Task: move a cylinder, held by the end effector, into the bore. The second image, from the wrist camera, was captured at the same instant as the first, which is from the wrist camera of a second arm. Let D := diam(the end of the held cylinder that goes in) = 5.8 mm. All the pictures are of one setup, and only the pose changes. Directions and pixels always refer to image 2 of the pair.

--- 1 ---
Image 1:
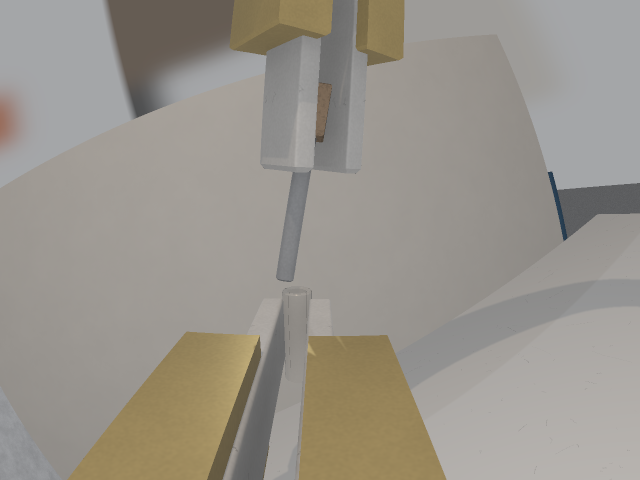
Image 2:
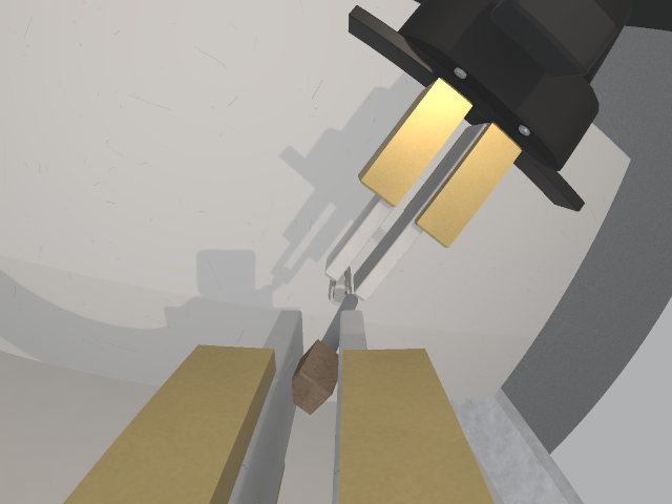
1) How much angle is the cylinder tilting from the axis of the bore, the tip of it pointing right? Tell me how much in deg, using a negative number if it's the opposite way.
11

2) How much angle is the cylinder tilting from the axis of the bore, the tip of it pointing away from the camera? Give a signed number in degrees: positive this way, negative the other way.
0

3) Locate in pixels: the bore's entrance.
[339, 295]

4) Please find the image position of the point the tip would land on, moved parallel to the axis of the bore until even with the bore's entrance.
[351, 295]

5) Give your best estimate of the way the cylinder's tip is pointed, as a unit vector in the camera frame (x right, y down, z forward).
[0.22, -0.26, 0.94]

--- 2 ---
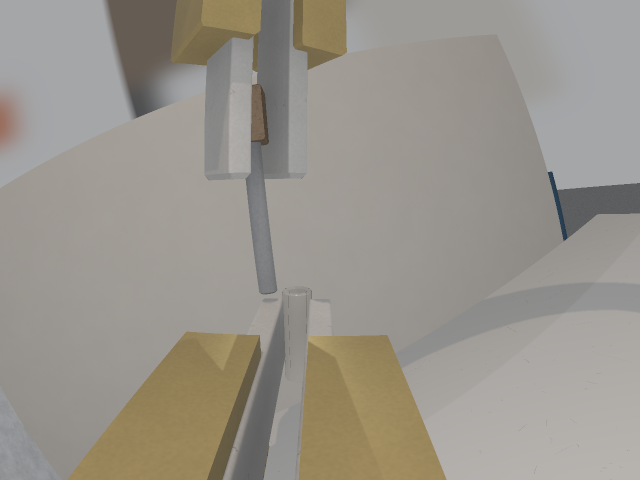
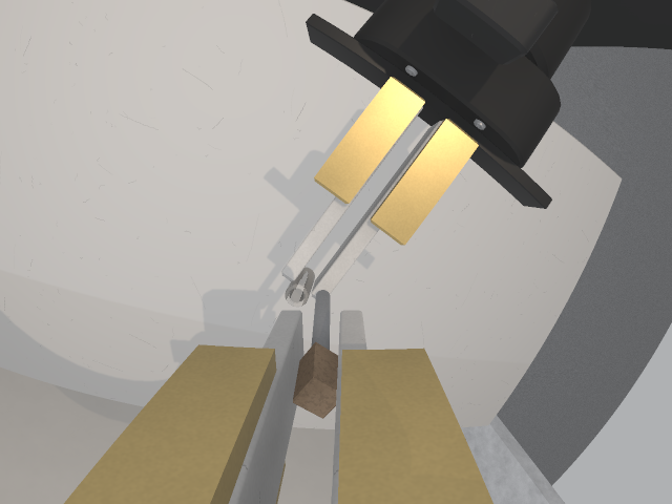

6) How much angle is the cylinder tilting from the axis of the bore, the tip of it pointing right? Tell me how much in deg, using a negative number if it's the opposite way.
-4

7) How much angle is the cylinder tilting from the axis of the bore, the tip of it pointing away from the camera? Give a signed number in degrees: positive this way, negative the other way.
-6

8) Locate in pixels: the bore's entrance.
[296, 295]

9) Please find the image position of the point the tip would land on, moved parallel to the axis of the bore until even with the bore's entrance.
[323, 294]

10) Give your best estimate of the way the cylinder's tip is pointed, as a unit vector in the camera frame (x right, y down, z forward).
[-0.01, -0.30, 0.95]
